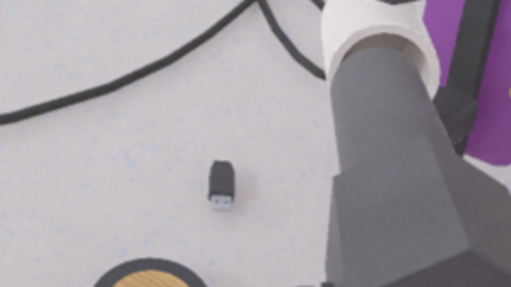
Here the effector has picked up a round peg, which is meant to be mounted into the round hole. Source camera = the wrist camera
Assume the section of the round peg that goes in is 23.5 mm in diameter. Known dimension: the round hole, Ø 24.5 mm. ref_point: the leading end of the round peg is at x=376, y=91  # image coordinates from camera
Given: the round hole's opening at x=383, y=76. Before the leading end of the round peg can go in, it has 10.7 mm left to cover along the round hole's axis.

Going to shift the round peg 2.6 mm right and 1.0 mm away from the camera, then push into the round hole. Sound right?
Not yet. Swing the round peg's tail end 4° away from the camera, pivoting on its tip. Then make that move, and push it straight in.
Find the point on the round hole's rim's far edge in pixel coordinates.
x=393, y=117
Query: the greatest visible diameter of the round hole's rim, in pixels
93
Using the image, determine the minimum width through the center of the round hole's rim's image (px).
85
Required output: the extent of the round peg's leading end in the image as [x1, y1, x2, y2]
[330, 47, 423, 135]
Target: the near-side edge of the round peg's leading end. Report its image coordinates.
x=365, y=48
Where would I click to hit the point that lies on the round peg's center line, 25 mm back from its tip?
x=386, y=127
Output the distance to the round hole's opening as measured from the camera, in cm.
23.7 cm
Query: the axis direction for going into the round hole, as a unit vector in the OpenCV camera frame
[-0.02, -0.42, 0.91]
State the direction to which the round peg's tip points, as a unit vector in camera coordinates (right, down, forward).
[-0.02, -0.35, 0.94]
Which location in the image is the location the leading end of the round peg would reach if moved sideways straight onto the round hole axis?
x=387, y=92
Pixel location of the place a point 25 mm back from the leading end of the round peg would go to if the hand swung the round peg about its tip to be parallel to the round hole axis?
x=386, y=135
